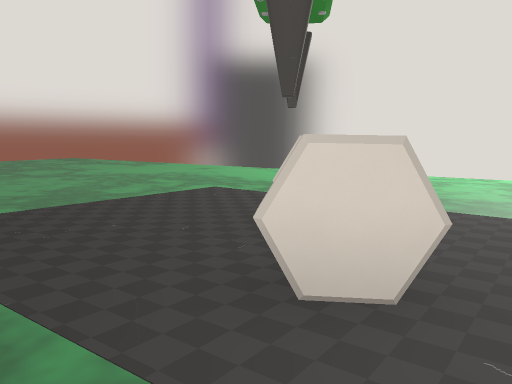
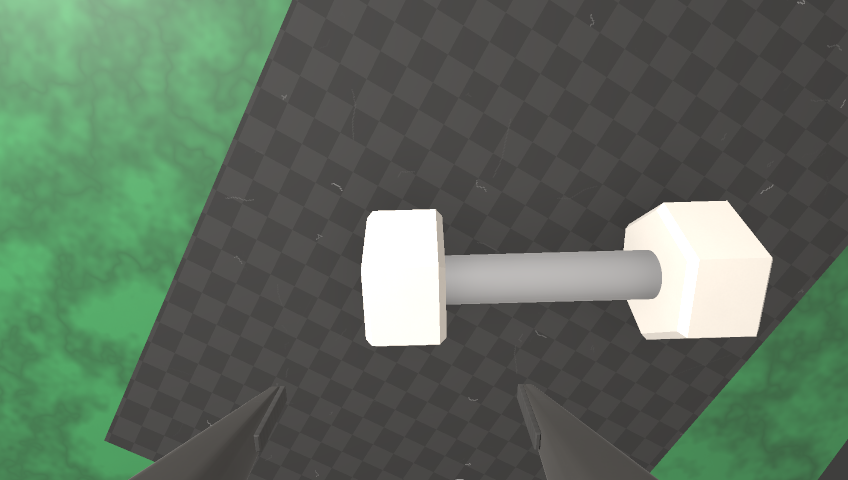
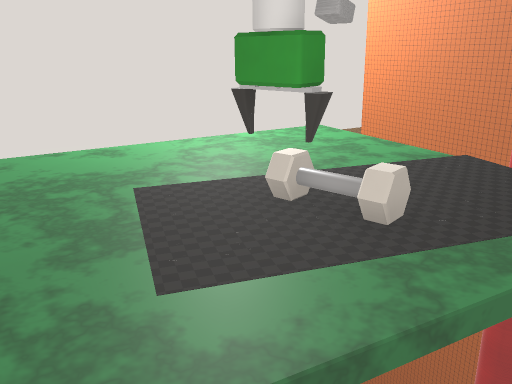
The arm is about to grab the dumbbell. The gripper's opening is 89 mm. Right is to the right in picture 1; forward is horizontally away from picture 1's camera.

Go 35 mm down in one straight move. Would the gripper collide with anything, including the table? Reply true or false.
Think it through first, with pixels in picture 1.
Path of the gripper's tip: [290, 103] to [288, 153]
Height above the table: 83 mm to 48 mm
Nothing is in the way.
Answer: false
